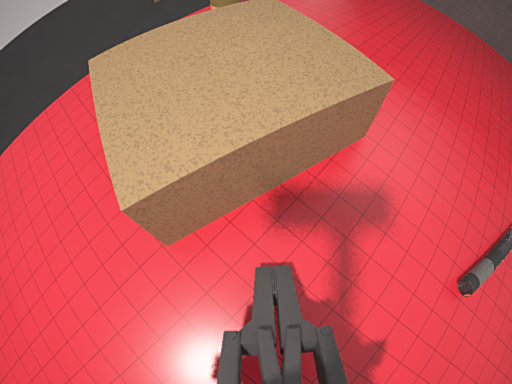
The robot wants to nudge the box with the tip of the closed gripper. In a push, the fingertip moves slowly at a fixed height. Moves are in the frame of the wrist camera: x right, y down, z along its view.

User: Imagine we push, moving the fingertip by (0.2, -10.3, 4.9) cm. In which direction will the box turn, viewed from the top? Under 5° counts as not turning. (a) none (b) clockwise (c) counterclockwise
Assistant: c

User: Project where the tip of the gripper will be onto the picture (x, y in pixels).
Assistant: (270, 123)

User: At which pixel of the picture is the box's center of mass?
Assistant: (225, 88)

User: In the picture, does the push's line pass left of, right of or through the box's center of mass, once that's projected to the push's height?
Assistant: Right of it
